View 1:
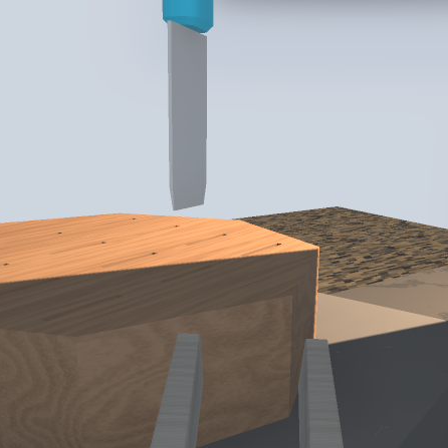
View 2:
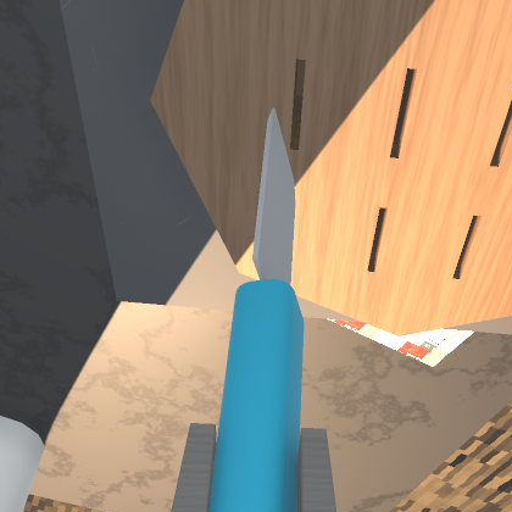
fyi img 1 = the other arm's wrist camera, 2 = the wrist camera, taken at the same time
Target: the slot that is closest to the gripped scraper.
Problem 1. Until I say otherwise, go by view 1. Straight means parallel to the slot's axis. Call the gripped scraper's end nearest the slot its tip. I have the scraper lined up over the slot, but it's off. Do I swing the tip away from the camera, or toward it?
Away from the camera.
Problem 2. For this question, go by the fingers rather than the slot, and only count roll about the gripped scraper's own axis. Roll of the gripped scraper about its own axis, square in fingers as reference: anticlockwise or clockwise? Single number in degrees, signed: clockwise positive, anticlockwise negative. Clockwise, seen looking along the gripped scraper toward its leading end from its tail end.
-16
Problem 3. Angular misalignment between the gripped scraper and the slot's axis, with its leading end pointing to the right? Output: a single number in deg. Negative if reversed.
-1
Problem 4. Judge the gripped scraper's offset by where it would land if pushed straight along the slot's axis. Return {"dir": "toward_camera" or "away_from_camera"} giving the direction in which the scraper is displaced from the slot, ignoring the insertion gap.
{"dir": "toward_camera"}
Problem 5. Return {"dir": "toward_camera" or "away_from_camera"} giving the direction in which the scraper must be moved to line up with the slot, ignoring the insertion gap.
{"dir": "away_from_camera"}
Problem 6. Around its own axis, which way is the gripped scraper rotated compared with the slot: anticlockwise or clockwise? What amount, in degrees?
anticlockwise, 16°
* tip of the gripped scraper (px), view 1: x=189, y=207
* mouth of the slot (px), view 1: x=188, y=273
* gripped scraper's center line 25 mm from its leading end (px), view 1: x=188, y=133
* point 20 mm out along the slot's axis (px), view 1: x=187, y=219
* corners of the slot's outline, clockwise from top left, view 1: x=158, y=281, x=210, y=264, x=216, y=265, x=164, y=282
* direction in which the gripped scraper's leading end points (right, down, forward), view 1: [-0.03, 0.97, 0.25]
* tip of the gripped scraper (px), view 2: x=283, y=146
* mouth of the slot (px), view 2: x=297, y=107
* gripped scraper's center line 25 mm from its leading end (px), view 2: x=279, y=205
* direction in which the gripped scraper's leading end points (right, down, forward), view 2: [0.05, -0.80, 0.60]
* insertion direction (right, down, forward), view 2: [0.07, -0.76, 0.65]
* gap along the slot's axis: 24.7 mm
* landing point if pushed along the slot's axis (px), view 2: x=289, y=100
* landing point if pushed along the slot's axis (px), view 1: x=190, y=275
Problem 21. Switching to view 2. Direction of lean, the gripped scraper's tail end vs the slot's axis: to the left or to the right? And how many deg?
right, 1°
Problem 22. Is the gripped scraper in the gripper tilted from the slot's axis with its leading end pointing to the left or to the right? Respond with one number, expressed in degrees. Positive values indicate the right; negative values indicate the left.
-1
